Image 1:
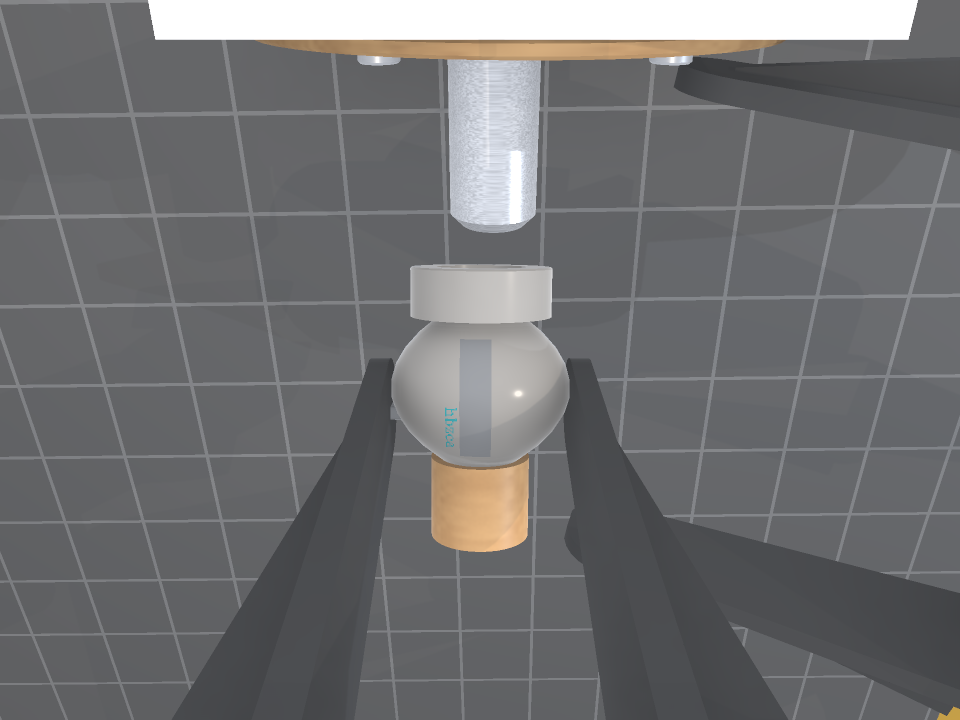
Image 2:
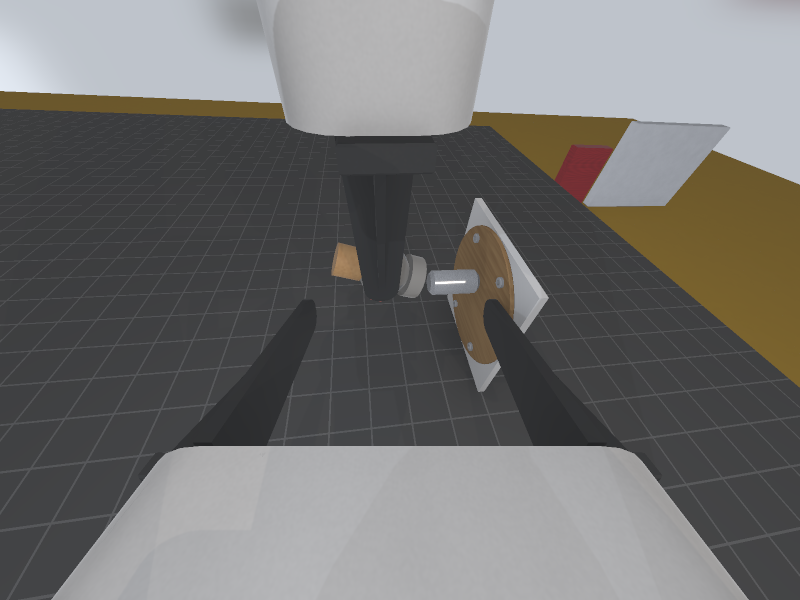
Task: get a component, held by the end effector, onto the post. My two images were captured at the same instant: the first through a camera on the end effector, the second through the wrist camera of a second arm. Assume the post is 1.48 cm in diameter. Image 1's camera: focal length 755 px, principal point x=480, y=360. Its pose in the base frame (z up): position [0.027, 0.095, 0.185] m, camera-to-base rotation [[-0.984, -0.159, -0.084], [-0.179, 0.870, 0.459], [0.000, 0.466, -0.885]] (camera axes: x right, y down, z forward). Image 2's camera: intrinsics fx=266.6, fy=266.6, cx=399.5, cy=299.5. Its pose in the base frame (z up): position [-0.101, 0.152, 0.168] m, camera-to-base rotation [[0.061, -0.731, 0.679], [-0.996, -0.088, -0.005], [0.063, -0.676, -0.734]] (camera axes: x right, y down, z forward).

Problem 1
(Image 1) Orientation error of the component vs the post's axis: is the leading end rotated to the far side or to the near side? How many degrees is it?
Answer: 19° to the far side

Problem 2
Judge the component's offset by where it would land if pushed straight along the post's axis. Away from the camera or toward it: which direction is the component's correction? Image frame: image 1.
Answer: Away from the camera.

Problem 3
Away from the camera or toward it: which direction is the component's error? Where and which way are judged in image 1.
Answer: Toward the camera.
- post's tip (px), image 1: x=492, y=223
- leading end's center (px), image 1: x=481, y=266
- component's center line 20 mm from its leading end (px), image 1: x=480, y=378
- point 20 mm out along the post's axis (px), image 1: x=492, y=326
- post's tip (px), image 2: x=428, y=282
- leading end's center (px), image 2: x=417, y=277
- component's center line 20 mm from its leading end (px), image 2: x=386, y=270
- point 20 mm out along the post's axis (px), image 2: x=396, y=284
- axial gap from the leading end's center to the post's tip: 7 mm
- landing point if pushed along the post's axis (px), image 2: x=428, y=277
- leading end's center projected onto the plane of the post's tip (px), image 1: x=481, y=227
